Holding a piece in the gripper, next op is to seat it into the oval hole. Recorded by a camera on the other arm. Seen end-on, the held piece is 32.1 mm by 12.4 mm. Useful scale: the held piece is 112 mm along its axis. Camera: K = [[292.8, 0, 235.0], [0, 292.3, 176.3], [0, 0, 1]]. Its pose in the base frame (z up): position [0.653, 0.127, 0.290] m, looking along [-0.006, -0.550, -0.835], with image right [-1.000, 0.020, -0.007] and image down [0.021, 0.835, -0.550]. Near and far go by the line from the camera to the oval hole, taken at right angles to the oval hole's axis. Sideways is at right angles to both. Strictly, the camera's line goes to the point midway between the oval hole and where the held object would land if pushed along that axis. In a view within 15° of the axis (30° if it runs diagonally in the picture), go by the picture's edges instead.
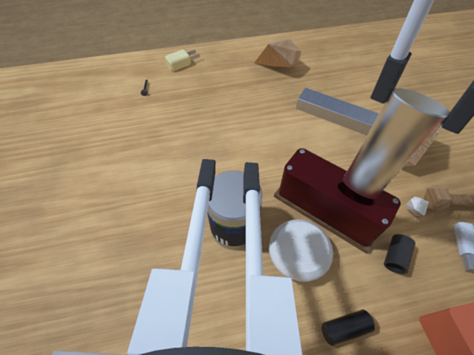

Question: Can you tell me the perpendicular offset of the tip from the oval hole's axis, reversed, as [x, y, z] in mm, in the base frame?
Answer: [-1.2, -1.5, 0.0]

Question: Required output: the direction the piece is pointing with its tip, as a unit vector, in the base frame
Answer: [-0.06, -0.10, -0.99]

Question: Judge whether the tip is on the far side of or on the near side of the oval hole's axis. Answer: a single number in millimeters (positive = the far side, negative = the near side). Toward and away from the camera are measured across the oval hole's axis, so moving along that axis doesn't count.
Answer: -2

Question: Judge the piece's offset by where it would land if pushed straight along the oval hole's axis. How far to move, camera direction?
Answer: 2 mm away from the camera.

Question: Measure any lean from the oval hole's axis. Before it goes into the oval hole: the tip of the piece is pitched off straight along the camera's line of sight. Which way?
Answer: Away from the lens

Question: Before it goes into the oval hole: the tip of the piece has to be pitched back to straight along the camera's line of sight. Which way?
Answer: Toward the lens
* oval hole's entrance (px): (355, 193)
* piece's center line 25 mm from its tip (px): (368, 174)
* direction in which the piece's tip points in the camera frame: [0.07, 0.46, 0.88]
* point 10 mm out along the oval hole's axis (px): (359, 187)
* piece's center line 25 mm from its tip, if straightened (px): (369, 172)
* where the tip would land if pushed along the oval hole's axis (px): (354, 194)
